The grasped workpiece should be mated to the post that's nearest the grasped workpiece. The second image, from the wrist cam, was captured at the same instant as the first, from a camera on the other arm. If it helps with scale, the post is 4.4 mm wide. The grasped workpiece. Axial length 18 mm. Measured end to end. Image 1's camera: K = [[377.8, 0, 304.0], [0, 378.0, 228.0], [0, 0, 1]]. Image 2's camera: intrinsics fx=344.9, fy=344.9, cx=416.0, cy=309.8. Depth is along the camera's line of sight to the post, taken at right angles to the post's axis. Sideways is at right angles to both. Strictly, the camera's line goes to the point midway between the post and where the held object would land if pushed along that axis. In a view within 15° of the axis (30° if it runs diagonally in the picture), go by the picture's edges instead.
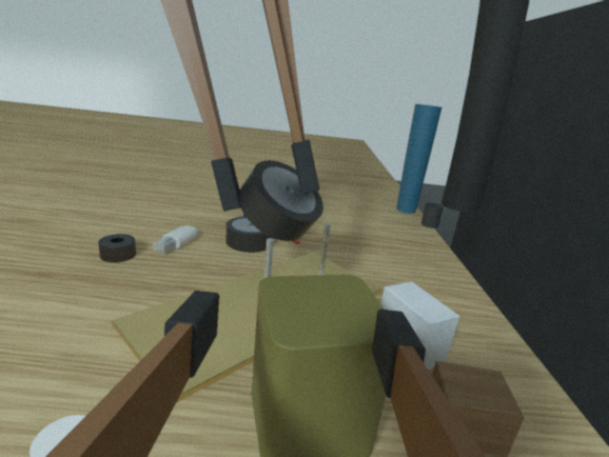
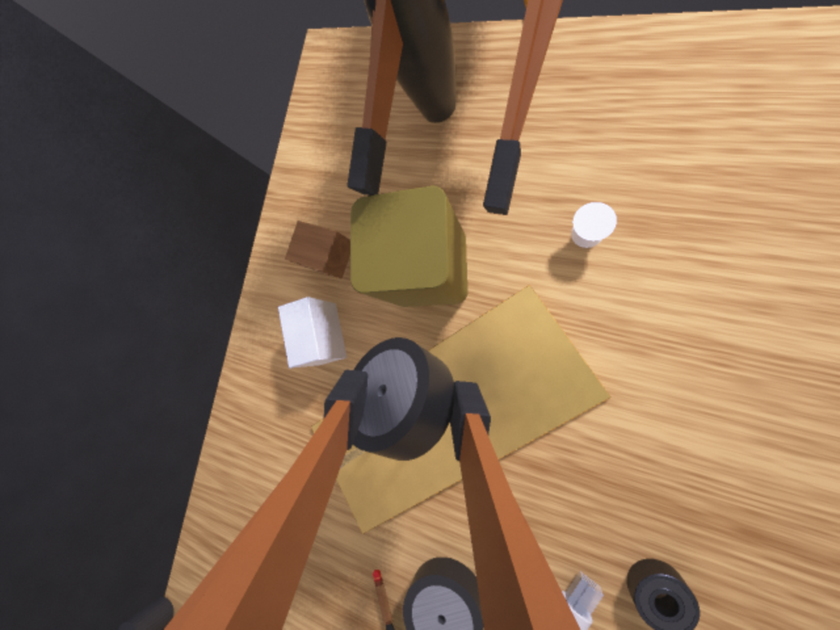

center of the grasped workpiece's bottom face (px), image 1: [273, 210]
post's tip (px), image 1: [270, 239]
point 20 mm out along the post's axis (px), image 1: [272, 208]
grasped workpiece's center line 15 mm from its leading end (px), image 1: [286, 193]
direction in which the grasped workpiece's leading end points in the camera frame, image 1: [-0.54, 0.62, 0.57]
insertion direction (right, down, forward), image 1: [-0.10, 0.92, 0.37]
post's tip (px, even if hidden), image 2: [422, 413]
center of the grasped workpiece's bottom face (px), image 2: [410, 404]
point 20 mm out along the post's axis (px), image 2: [409, 421]
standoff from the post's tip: 21.6 mm
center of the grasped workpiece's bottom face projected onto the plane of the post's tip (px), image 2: [424, 396]
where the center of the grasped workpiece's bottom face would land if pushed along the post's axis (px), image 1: [270, 245]
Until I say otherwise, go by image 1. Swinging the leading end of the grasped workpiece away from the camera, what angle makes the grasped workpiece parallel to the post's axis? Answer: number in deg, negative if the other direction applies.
-21
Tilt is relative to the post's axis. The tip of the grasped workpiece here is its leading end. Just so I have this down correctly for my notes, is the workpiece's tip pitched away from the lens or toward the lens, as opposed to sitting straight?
Away
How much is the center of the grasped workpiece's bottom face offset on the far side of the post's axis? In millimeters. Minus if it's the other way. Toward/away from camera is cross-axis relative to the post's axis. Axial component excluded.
-7.7
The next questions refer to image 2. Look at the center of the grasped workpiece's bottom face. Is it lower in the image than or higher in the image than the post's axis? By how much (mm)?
higher, 6.1 mm
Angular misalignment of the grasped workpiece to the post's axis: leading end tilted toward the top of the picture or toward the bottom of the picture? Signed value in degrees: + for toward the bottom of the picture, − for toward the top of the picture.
32
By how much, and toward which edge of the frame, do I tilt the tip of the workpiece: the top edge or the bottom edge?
32° toward the top edge
